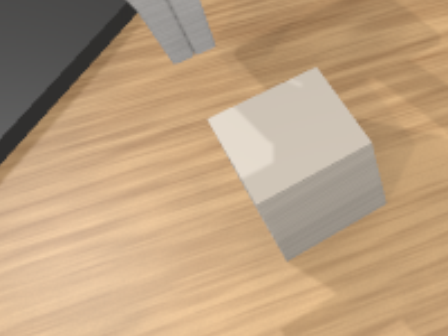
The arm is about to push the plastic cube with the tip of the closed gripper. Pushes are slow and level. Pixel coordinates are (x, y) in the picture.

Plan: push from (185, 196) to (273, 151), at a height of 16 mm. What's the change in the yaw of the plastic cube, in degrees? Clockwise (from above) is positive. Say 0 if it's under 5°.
19
